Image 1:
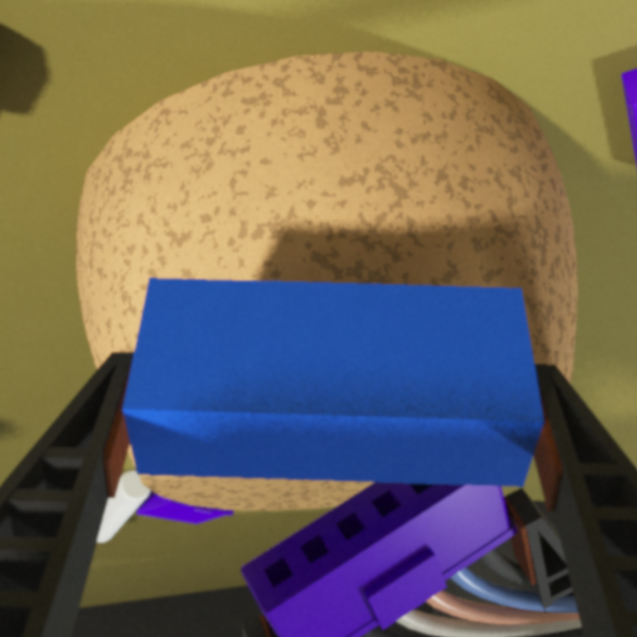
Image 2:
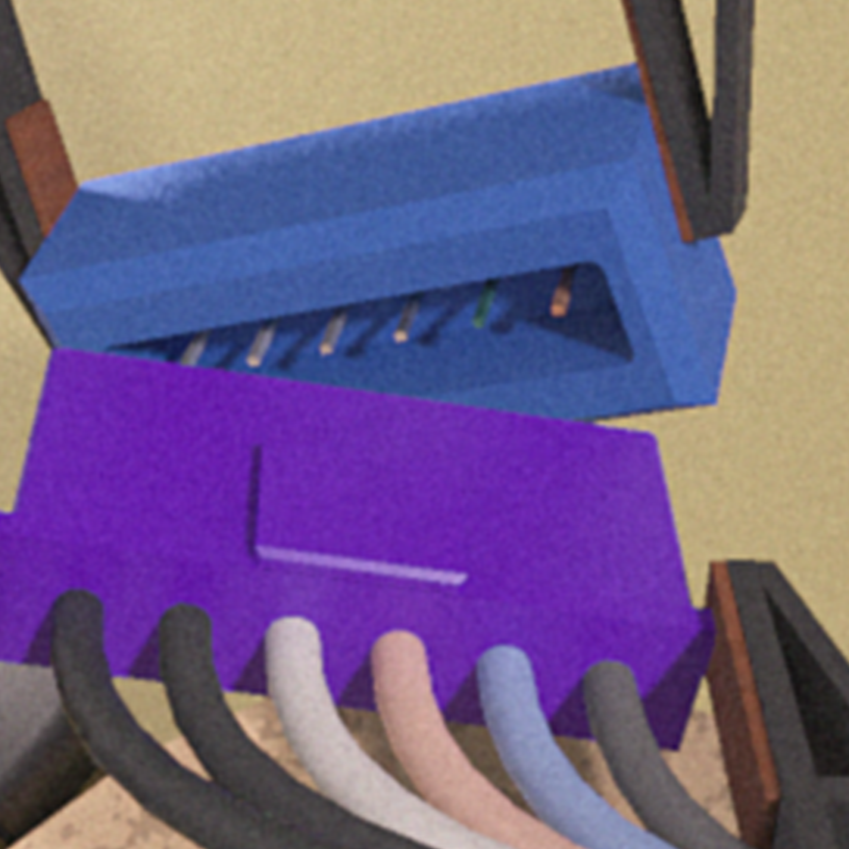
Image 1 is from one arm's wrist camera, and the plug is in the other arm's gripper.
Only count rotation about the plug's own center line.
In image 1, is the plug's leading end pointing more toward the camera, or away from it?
Toward
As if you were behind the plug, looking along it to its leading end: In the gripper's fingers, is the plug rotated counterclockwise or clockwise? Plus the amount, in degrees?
Clockwise, 8 degrees
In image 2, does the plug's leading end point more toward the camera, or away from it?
Away
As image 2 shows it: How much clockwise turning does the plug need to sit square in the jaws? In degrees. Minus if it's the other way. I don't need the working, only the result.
-8
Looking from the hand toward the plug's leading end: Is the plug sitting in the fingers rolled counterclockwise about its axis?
No
